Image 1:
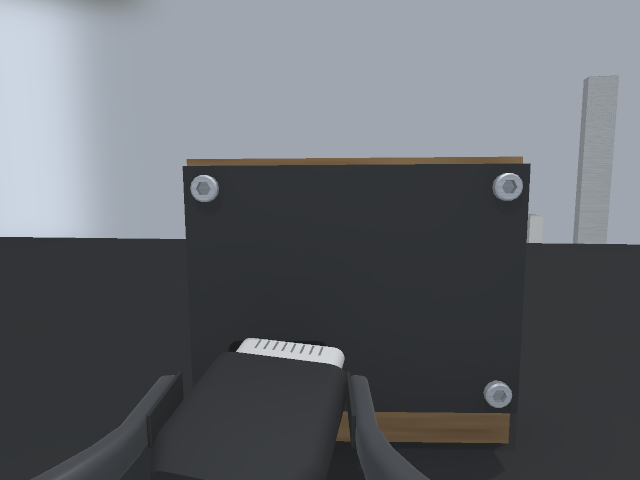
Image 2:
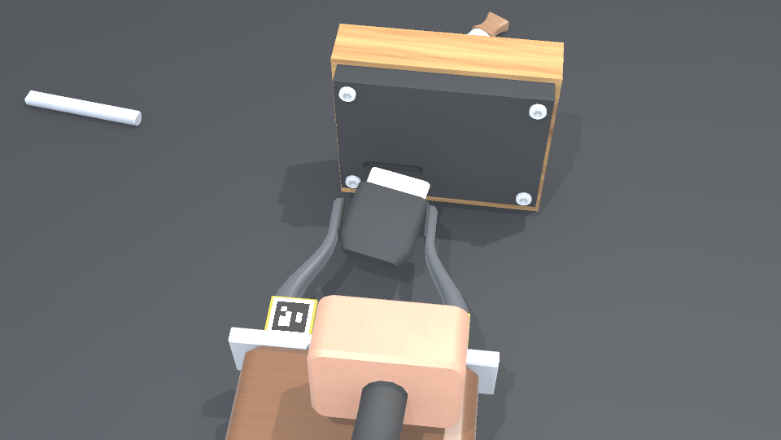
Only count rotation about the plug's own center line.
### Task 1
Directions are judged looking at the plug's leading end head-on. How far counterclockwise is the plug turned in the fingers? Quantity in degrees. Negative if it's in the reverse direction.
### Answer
-1.3
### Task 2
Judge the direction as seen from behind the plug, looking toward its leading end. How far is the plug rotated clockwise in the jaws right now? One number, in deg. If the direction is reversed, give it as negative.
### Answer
-1.3
